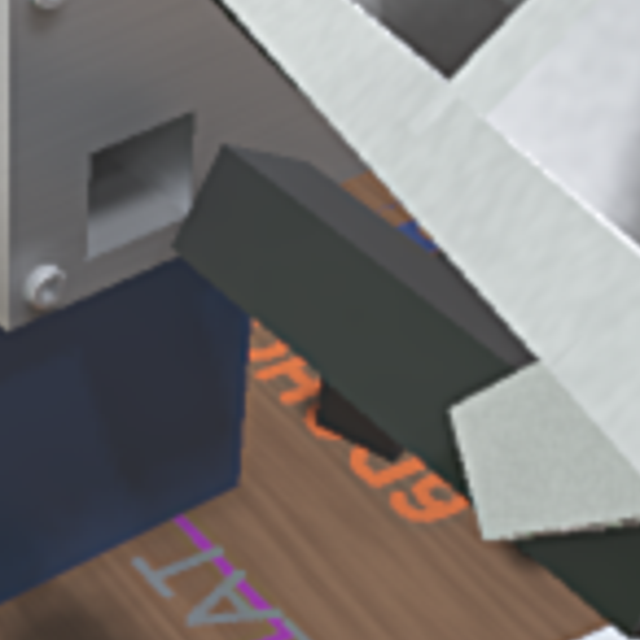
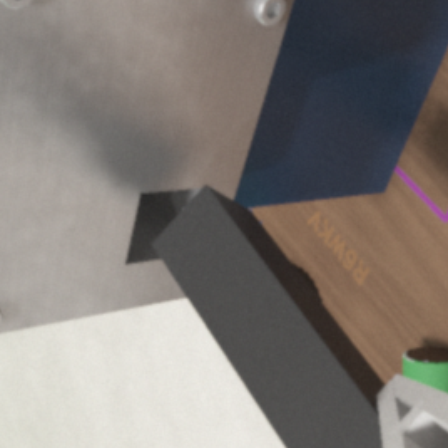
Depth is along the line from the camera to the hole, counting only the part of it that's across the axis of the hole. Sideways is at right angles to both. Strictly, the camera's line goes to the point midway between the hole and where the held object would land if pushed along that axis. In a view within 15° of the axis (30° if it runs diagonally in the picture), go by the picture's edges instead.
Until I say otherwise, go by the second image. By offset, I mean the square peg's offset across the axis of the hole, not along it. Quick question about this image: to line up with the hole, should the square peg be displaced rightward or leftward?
It should be displaced leftward.
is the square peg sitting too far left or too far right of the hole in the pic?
too far right
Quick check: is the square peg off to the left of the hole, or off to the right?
It's off to the right.
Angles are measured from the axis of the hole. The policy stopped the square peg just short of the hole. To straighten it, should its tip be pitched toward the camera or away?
Its tip should be pitched away from the camera.
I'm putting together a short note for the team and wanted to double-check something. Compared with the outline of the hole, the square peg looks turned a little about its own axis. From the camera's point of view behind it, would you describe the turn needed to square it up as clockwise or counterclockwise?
Counterclockwise
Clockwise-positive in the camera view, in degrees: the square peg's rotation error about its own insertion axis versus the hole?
29°
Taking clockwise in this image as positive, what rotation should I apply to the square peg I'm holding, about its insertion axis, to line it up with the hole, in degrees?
-29°
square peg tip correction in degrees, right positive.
-5
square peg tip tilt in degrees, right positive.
5
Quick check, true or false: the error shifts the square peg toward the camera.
True
